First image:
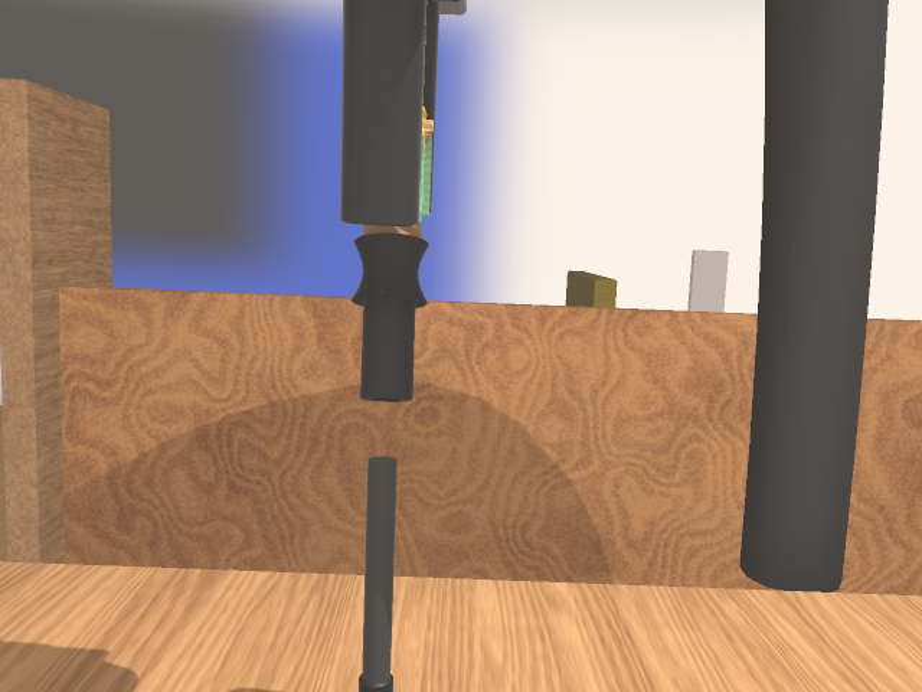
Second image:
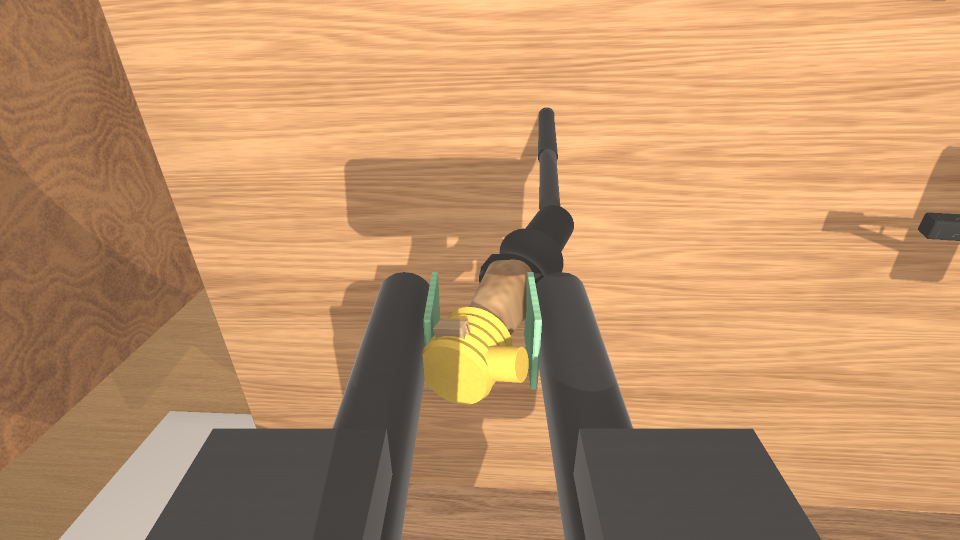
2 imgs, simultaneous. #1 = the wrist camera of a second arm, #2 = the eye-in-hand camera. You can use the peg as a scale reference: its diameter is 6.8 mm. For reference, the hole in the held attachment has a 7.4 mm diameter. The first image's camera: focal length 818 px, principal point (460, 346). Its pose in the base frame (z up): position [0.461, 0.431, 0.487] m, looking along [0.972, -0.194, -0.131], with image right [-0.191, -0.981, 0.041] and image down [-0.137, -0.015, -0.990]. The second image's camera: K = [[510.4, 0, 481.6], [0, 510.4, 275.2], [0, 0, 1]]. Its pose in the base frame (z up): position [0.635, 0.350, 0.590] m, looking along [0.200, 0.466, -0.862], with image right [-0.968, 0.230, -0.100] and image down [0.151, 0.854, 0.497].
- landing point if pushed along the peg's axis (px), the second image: (553, 204)
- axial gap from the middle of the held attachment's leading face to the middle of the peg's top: 14.5 mm

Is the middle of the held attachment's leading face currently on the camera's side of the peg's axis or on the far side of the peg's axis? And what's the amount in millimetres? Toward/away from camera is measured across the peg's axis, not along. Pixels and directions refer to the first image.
camera's side, 1.2 mm

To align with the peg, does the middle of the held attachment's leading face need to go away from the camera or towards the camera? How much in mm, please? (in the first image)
away, 1.2 mm
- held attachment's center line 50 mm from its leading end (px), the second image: (491, 317)
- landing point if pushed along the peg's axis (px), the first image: (384, 461)
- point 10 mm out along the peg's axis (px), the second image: (550, 219)
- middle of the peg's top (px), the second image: (549, 206)
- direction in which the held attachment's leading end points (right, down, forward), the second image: [0.38, -0.49, 0.78]
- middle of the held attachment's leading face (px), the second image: (554, 223)
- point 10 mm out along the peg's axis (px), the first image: (383, 417)

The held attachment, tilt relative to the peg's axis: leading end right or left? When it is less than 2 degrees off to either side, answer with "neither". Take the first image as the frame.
neither
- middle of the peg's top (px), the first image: (382, 460)
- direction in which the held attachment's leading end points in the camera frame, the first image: [-0.02, 0.99, -0.16]
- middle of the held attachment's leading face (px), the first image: (386, 399)

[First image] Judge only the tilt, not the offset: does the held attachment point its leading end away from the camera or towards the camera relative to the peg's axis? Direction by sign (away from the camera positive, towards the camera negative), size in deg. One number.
-17

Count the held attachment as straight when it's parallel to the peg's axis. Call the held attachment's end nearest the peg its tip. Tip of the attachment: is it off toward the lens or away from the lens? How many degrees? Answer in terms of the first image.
Toward the lens, 17°
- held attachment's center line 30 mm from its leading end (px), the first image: (390, 270)

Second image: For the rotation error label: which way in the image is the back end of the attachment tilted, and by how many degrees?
Left, 17°

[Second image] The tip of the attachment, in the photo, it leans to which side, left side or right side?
right
